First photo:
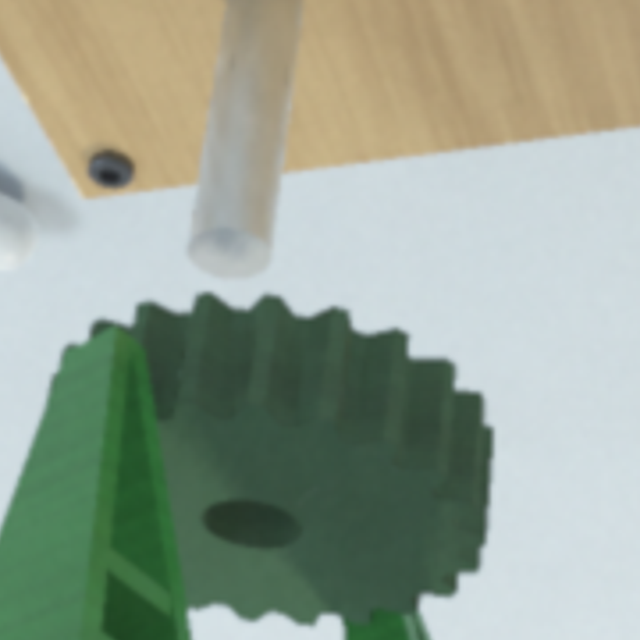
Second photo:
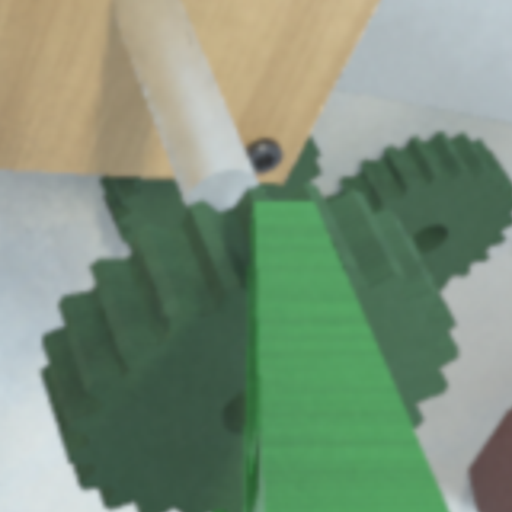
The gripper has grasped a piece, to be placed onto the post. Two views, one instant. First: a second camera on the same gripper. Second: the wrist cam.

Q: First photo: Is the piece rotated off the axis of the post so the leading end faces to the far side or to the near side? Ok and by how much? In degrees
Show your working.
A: If it were straight, the piece would be seen about 58° from end-on
It's seen about 59° from end-on
Its back end leans 59 - 58 = 1° to the far side, so its leading end points to the near side
So: 1° to the near side

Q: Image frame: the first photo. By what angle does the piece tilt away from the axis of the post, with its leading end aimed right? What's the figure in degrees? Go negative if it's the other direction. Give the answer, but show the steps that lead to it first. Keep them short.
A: Leading end at (267, 419)
10 mm back along its center line: (249, 541)
If it were straight, that would be at (252, 540)
The difference has a component of 3.2 px left
At about 14.52 px/mm, that's 3.2 / 14.52 = 0.2 mm
Its back end leans asin(0.2 / 10) = 1° that way, so its leading end points right
So: 1

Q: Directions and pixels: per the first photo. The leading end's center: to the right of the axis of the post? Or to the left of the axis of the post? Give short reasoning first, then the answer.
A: Leading end at (267, 419), post at (228, 254)
Gap along the axis ≈ 15.3 mm
Pushed straight on, it lands at (287, 252)
Its miss has a component of 58.0 px right
Scale that way ≈ 13.05 px/mm
Offset = 58.0 / 13.05 = 4.4 mm
So: right
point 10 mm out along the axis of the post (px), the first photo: (213, 360)
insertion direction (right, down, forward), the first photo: [0.19, -0.82, 0.54]
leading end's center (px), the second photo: (229, 322)
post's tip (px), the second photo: (223, 196)
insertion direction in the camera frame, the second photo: [-0.20, -0.73, 0.65]
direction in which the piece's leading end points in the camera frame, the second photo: [-0.23, -0.73, 0.65]
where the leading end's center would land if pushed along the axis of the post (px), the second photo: (178, 188)

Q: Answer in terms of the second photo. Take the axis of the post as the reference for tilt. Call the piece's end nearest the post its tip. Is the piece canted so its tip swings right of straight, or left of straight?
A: Left

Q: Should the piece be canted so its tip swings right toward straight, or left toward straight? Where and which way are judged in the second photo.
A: Right
